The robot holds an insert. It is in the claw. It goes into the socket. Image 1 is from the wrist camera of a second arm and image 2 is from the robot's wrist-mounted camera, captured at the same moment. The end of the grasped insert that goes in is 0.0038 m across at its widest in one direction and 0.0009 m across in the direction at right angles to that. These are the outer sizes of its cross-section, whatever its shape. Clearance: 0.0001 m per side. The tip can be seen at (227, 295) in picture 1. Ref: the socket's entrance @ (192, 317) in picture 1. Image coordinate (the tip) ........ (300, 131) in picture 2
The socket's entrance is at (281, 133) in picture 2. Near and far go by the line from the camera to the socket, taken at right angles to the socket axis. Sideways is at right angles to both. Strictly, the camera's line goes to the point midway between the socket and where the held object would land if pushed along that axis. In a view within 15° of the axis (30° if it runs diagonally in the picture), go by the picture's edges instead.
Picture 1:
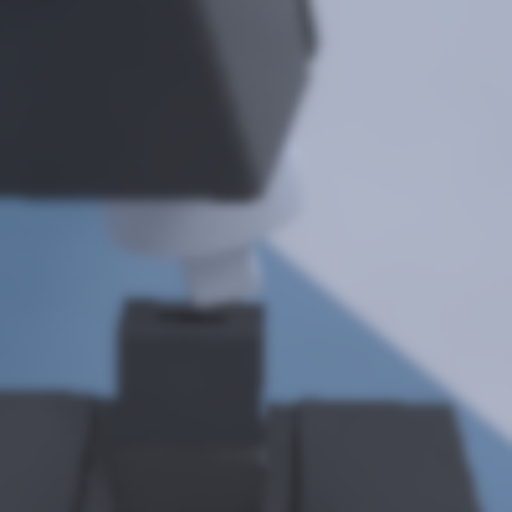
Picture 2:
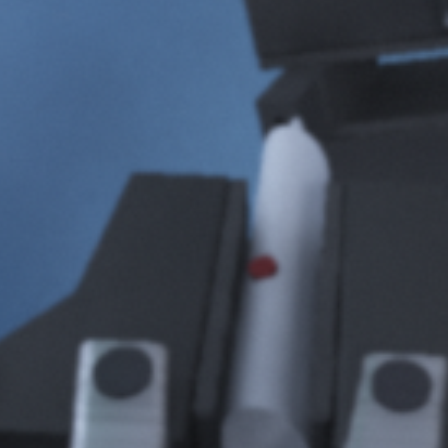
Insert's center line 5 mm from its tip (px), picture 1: (208, 221)
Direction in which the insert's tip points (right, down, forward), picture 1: [0.18, 0.85, 0.50]
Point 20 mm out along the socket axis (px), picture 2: (196, 234)
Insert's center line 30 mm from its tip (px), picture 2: (277, 350)
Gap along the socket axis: 3 mm
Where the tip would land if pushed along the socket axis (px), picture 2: (311, 117)
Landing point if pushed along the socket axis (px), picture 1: (226, 349)

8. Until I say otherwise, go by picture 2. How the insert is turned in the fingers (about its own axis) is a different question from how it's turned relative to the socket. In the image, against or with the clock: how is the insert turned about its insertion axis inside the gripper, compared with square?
against the clock

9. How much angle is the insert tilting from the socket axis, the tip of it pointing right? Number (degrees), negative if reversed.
-20

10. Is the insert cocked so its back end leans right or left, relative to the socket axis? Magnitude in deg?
Right, 20 degrees

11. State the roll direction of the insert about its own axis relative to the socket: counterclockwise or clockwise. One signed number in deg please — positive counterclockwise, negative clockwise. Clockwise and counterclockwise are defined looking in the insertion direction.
3

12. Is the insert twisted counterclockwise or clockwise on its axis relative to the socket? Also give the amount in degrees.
Counterclockwise, 3 degrees

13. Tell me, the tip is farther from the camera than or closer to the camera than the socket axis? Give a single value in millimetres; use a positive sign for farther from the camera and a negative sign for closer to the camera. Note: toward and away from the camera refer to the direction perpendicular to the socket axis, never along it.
-4

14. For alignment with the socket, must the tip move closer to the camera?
No

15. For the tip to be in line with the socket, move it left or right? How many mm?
Left, 1 mm

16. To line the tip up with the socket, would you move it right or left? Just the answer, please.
Left

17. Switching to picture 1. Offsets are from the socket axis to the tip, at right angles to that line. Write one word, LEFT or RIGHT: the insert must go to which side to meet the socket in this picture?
LEFT

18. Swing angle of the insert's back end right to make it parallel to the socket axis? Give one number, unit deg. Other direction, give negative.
12

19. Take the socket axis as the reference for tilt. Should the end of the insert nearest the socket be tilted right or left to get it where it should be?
left

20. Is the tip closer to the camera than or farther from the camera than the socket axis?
Closer

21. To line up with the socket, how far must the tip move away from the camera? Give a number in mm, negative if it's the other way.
4
